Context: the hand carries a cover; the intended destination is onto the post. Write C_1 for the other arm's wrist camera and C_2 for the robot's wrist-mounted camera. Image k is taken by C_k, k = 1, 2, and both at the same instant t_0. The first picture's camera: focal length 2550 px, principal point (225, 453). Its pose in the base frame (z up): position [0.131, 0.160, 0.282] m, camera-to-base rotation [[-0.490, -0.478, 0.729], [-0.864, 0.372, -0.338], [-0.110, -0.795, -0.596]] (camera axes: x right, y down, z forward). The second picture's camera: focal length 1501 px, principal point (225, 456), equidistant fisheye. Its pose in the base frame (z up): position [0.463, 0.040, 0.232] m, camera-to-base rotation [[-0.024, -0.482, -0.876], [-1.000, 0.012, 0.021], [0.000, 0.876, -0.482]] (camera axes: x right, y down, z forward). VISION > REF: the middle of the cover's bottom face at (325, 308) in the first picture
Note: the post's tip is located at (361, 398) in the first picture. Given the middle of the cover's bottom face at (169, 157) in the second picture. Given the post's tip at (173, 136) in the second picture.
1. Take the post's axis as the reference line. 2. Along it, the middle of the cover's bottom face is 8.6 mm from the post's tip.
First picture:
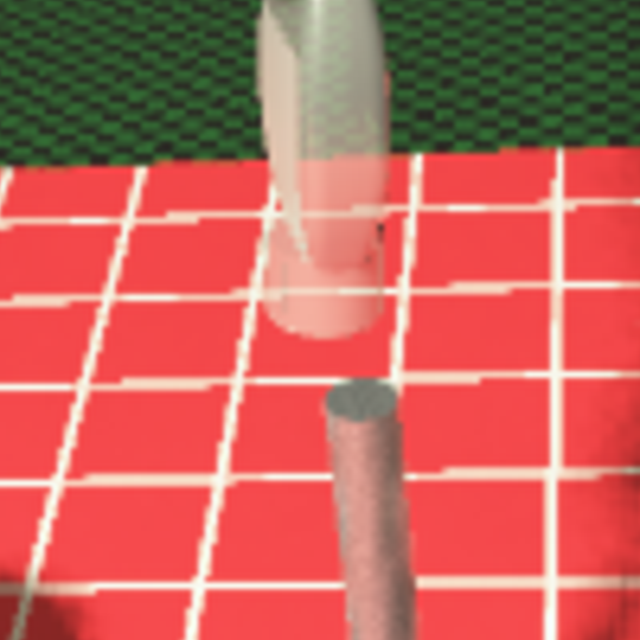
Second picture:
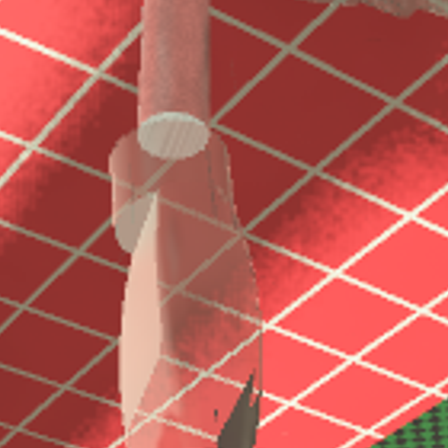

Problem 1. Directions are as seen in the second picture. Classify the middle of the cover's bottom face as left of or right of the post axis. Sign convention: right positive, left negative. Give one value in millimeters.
-0.4
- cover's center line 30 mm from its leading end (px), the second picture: (190, 391)
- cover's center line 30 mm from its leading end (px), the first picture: (323, 61)
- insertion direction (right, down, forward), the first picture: [0.11, 0.80, 0.60]
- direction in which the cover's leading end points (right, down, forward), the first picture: [0.03, 0.82, 0.57]
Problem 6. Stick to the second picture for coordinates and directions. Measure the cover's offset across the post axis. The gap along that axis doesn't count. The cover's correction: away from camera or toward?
Away from the camera.
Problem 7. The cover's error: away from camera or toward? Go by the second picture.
Toward the camera.
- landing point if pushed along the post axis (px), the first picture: (332, 372)
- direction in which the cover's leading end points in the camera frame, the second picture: [-0.09, -0.87, 0.48]
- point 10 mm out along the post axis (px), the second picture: (171, 203)
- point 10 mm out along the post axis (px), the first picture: (354, 324)
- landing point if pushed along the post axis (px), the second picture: (170, 99)
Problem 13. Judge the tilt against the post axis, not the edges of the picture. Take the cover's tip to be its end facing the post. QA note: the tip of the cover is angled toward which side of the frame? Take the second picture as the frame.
Left
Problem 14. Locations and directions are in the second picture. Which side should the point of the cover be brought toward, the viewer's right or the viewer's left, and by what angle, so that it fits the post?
The viewer's right, 5°
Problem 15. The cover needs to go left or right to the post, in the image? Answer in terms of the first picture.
Right
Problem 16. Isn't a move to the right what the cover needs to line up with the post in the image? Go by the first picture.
Yes
